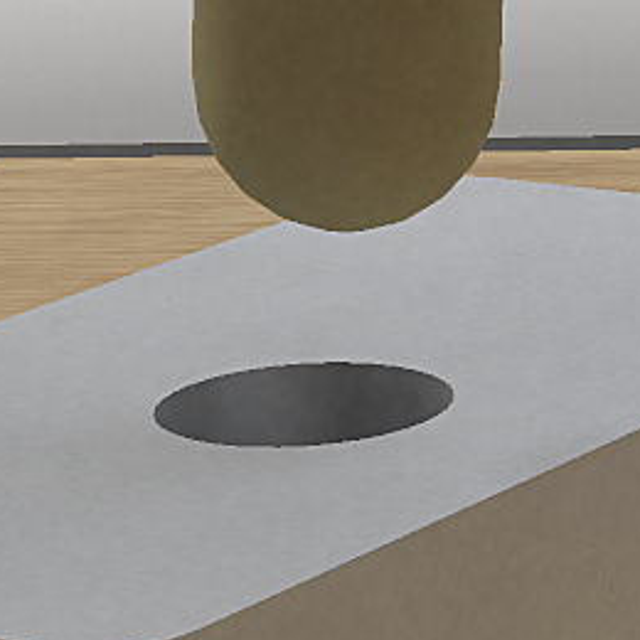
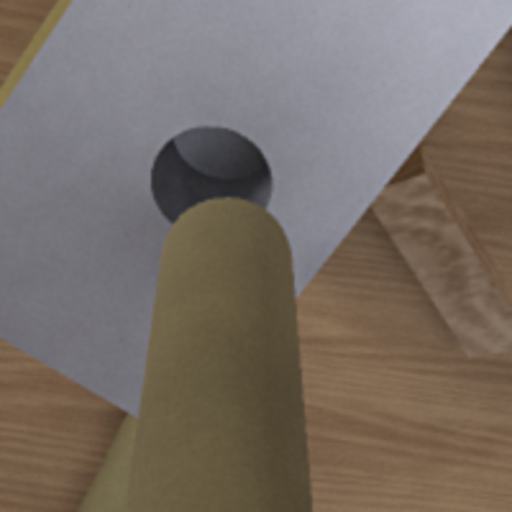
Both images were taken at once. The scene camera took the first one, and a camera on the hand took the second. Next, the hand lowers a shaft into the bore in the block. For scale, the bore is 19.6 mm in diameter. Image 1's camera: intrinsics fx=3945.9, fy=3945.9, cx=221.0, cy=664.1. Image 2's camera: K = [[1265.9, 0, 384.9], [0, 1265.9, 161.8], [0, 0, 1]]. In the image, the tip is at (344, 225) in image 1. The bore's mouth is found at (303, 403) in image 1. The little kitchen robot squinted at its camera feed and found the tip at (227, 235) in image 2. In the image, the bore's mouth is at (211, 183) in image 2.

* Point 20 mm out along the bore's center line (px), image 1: (283, 98)
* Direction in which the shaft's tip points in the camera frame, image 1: [0.00, 0.94, 0.34]
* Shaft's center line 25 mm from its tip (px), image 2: (225, 313)
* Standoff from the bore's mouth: 12 mm
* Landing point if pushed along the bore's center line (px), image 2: (234, 203)
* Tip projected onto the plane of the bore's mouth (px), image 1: (356, 416)

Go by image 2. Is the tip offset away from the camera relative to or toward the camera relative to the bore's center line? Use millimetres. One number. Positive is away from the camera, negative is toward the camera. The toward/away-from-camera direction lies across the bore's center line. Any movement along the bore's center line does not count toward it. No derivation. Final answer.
3

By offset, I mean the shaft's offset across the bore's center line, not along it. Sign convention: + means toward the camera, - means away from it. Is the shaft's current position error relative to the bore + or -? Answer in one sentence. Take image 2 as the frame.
The error is -.

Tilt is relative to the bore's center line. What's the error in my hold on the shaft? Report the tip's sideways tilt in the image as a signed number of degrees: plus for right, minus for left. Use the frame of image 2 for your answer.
-4°

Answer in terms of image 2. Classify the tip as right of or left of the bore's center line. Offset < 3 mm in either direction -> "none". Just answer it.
Right

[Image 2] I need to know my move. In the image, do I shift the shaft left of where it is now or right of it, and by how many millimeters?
Left of it, 4 mm
